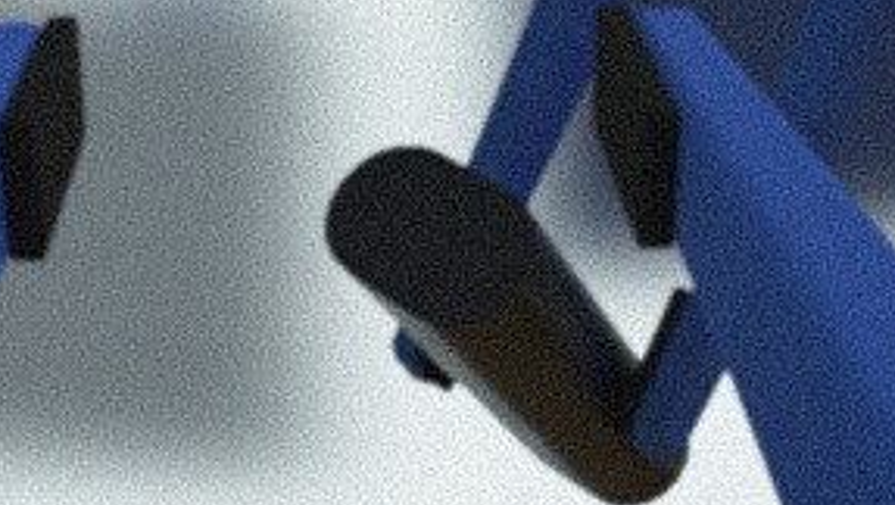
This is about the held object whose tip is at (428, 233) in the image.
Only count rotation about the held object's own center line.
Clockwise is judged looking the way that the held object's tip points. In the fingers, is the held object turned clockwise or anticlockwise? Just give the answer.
Anticlockwise

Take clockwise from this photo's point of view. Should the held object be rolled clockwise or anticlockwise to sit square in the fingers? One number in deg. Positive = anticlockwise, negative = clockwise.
13
